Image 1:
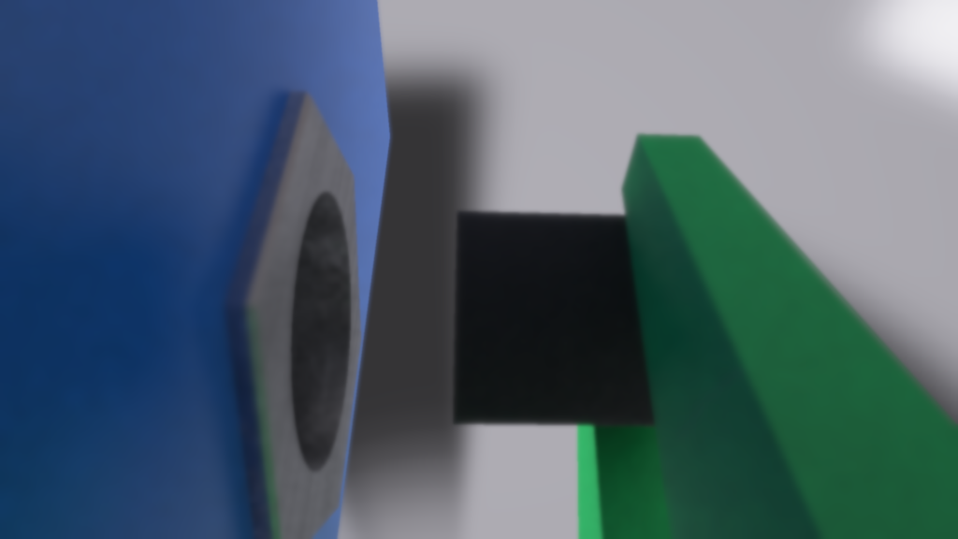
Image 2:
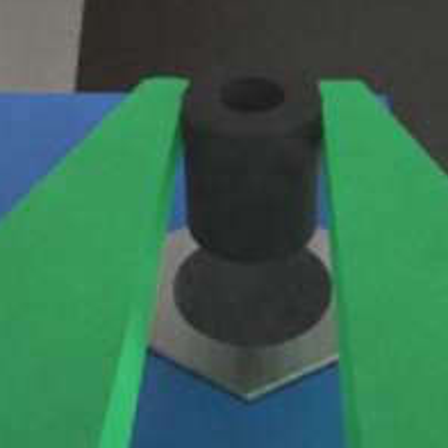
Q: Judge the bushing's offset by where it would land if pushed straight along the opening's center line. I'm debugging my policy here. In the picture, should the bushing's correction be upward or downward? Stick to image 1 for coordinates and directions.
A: Downward

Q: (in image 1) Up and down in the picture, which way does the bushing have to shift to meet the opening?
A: Down

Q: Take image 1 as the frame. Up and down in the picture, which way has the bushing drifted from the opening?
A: Up

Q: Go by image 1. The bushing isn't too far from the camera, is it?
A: Yes, it is.
